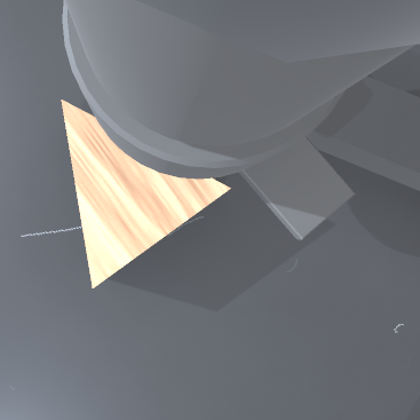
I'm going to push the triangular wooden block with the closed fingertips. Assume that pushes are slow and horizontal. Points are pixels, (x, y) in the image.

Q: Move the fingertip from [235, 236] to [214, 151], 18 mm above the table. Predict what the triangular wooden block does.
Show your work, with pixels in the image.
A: In the image, it goes mostly up.
The center of mass is at [129, 193].
The push's line passes right of the center of mass.
Pushing up, right of the center of mass, turns it counterclockwise.
Answer: It slides, and turns counterclockwise by about 30° (seen from above).
